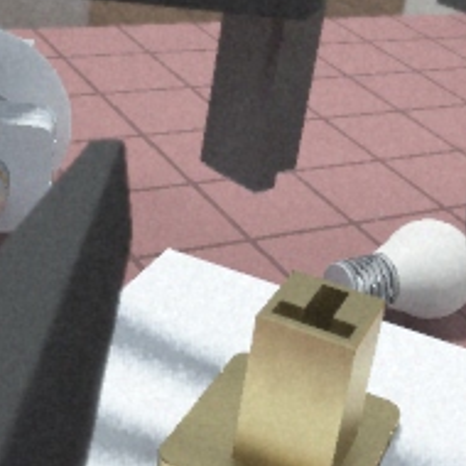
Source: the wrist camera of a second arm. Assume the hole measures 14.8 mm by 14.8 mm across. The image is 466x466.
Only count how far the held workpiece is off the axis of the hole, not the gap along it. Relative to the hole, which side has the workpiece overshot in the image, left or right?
Left
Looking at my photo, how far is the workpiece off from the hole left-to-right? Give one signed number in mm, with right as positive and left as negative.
-16.1 mm
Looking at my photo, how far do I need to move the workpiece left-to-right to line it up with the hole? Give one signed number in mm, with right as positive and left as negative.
+16.1 mm
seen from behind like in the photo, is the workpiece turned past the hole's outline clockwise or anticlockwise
clockwise
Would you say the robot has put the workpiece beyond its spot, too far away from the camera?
Yes
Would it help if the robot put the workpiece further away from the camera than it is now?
No
